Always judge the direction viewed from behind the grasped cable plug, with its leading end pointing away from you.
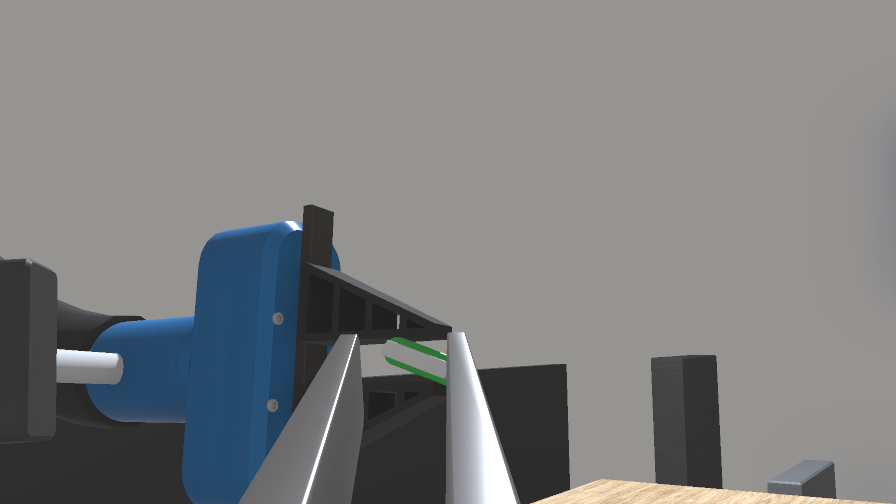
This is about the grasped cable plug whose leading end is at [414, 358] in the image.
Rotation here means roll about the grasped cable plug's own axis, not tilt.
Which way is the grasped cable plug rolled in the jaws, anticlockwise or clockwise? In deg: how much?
anticlockwise, 20°
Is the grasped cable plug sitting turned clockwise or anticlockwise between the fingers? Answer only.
anticlockwise
